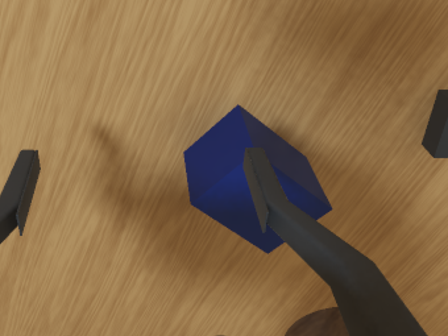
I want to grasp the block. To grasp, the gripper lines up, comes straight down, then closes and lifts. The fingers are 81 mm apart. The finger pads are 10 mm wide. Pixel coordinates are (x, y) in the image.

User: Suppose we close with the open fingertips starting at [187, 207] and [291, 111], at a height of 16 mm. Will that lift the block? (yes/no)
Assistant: yes
